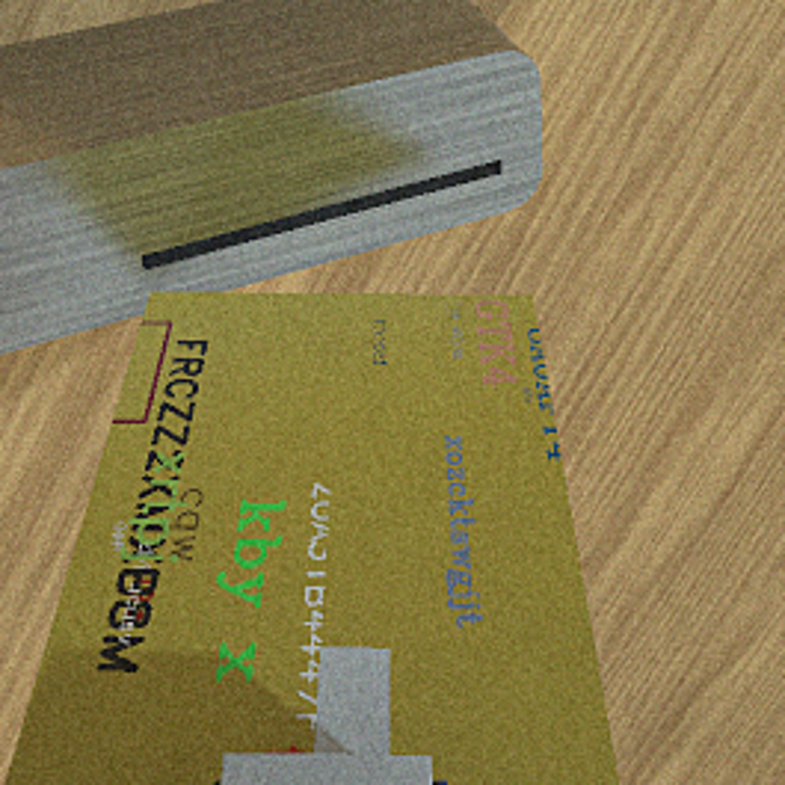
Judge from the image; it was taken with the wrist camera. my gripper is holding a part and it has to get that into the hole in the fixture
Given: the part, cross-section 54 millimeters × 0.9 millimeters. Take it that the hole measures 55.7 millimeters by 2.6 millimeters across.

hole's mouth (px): (330, 212)
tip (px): (341, 294)
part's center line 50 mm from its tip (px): (320, 658)
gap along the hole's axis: 10.4 mm
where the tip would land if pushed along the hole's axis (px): (321, 251)
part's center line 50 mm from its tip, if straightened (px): (484, 613)
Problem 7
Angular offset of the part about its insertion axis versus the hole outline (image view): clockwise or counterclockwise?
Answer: clockwise
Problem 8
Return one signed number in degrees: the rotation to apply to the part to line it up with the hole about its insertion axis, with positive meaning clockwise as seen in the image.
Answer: -5
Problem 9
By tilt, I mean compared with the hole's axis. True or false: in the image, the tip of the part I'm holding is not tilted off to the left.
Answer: True
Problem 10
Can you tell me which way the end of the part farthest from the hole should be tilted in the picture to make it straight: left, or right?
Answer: Right
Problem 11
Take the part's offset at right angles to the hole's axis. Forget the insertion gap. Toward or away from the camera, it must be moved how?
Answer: Toward the camera
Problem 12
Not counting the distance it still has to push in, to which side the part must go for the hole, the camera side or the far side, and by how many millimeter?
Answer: To the camera side, 5.7 mm.
